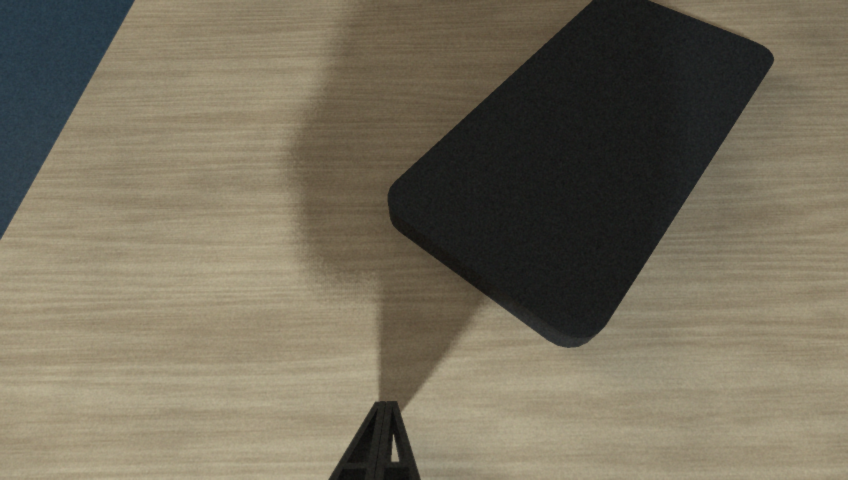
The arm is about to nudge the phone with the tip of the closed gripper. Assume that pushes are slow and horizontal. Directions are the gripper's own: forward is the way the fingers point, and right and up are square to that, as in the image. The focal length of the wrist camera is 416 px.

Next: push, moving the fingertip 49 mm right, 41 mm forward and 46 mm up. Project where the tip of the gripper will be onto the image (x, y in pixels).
(535, 214)

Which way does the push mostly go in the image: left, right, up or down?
up

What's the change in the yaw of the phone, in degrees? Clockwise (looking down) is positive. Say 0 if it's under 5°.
0
